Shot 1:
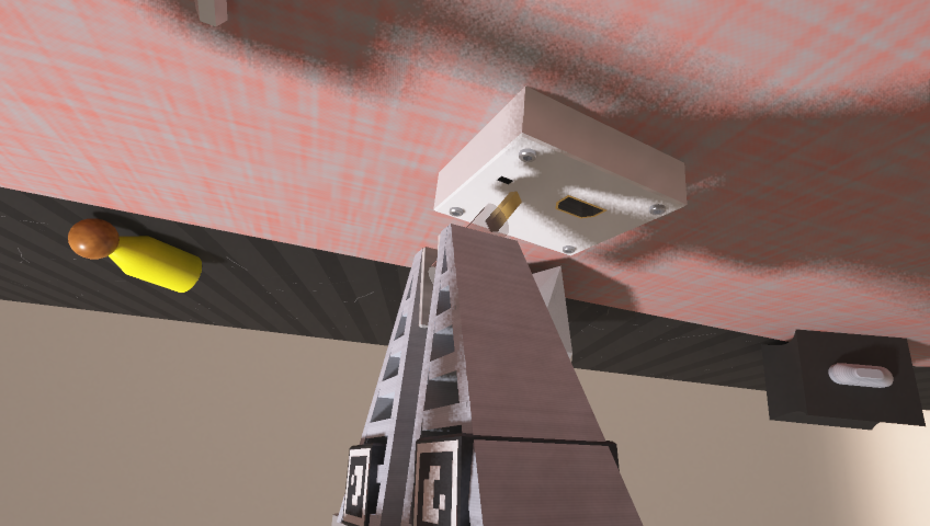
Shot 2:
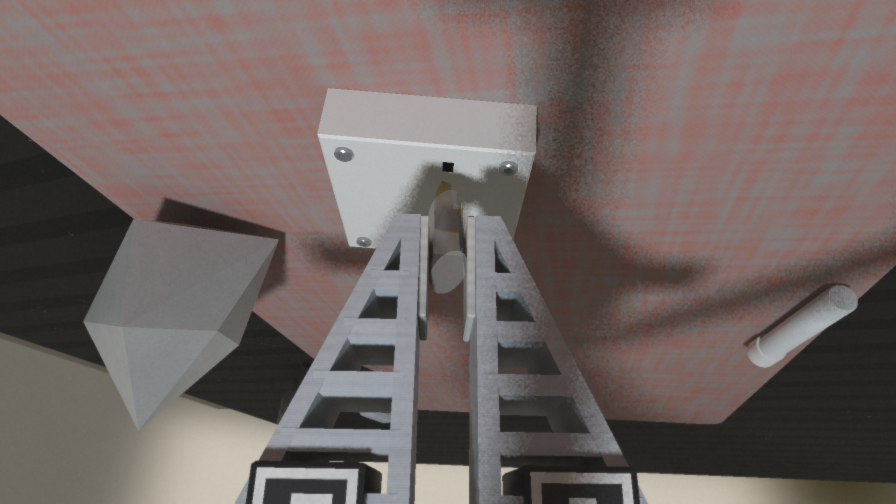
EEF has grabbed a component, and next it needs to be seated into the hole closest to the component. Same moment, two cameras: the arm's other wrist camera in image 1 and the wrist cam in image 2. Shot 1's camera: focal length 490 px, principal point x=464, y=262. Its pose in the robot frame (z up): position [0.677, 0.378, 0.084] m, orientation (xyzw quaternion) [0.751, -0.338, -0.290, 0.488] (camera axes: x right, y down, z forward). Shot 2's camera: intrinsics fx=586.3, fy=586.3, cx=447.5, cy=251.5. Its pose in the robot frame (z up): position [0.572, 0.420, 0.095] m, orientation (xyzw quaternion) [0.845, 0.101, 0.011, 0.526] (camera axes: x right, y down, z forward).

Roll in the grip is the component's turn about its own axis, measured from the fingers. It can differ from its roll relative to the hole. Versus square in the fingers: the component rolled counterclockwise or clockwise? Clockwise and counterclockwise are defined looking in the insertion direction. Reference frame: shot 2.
Clockwise
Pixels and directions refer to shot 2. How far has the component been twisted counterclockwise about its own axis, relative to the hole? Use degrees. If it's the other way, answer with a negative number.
-24
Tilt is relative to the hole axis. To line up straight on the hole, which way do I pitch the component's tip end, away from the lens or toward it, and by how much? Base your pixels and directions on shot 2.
Toward the lens, 33°
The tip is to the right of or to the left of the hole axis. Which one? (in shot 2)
Left
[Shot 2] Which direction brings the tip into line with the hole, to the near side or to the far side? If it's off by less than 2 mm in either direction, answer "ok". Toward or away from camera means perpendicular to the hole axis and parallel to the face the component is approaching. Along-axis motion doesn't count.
Near side
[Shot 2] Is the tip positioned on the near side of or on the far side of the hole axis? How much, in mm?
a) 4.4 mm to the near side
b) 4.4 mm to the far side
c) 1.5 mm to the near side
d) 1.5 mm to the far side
b
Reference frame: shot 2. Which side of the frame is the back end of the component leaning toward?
Right
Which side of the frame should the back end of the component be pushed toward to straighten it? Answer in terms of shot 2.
Left
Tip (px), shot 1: x=516, y=196
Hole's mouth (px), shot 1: x=505, y=180
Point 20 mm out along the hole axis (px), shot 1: x=499, y=247
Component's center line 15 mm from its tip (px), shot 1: x=489, y=228
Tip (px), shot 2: x=443, y=188
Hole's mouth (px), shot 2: x=448, y=167
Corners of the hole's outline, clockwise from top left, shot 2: x=442, y=161, x=453, y=162, x=453, y=172, x=442, y=171
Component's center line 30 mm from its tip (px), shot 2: x=447, y=252
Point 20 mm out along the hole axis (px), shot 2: x=440, y=241
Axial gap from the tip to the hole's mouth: 3.2 mm
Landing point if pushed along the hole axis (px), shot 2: x=444, y=177
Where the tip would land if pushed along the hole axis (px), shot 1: x=516, y=186
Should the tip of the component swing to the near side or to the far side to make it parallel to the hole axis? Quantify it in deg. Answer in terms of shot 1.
Near side, 23°
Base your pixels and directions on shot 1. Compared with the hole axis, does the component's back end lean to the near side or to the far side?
Near side
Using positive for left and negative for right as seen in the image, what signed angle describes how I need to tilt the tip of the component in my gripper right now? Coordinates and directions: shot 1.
24°
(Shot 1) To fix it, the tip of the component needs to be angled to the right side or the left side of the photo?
It needs to be angled to the left side.
